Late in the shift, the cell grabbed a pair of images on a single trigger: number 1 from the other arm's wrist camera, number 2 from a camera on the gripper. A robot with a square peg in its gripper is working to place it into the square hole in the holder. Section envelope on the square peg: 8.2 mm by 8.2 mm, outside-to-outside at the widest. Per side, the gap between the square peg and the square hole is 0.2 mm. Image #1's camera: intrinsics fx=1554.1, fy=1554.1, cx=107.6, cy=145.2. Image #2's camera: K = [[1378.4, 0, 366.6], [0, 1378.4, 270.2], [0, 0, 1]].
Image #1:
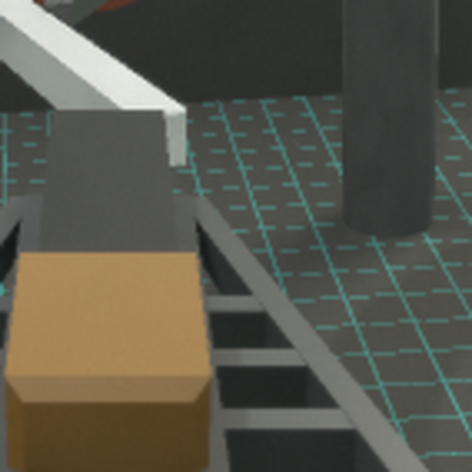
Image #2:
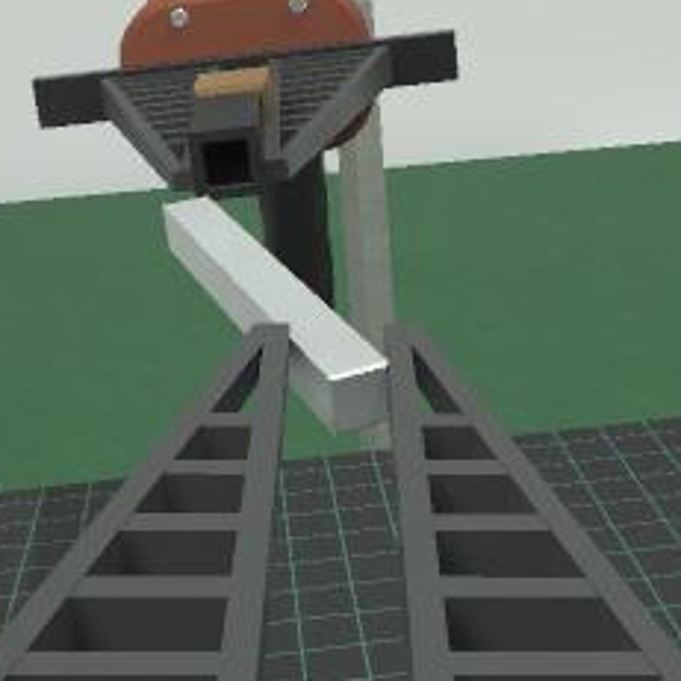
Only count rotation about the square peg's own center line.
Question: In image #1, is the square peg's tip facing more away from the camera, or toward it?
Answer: toward

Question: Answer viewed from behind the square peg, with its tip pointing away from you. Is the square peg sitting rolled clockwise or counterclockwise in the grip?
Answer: counterclockwise
